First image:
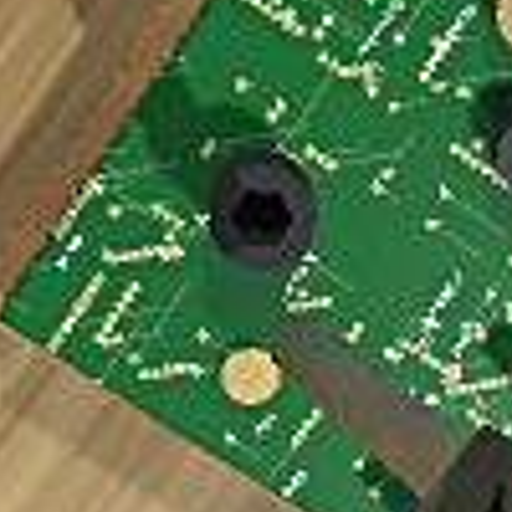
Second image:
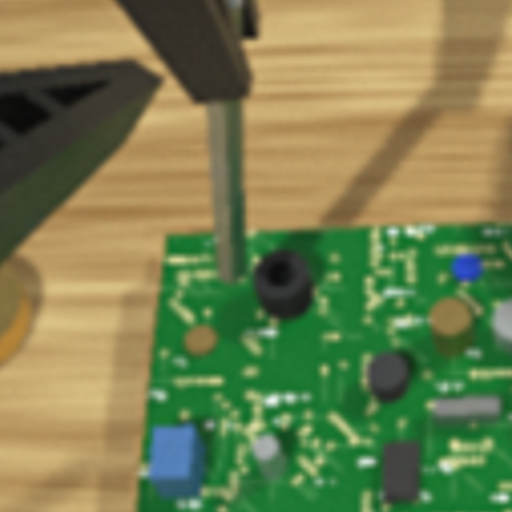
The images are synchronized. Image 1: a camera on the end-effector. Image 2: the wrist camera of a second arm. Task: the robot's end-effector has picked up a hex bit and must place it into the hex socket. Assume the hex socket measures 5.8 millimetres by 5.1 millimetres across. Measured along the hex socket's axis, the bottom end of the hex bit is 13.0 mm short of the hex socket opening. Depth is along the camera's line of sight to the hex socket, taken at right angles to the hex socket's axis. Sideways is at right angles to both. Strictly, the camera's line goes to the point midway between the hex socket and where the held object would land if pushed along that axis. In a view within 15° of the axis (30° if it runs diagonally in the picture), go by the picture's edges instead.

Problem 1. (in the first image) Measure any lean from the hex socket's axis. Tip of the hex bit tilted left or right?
Left
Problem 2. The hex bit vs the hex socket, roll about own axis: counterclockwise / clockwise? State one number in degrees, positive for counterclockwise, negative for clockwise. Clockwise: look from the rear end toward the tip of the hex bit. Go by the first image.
-24
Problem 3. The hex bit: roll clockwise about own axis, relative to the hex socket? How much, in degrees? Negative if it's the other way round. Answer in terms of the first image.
+24
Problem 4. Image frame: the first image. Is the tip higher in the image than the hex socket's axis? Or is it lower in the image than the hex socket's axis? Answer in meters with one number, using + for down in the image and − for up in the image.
+0.0083
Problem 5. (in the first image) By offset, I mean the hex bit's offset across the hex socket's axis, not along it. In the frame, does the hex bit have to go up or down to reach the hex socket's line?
It has to go up in the frame.
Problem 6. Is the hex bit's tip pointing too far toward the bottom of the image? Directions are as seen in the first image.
Yes
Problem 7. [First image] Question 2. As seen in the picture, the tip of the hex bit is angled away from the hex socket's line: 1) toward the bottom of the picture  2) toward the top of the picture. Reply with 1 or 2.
1
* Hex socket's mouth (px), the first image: (262, 218)
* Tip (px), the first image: (298, 343)
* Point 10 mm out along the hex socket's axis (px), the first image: (263, 243)
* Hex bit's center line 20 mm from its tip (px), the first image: (352, 388)
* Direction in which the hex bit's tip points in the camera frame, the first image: [-0.29, -0.21, 0.93]
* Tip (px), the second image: (232, 271)
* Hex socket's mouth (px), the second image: (279, 273)
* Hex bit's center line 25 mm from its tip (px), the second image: (228, 198)
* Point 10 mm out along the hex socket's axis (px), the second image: (269, 242)
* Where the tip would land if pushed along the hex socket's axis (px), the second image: (247, 310)
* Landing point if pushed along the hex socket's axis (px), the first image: (294, 305)
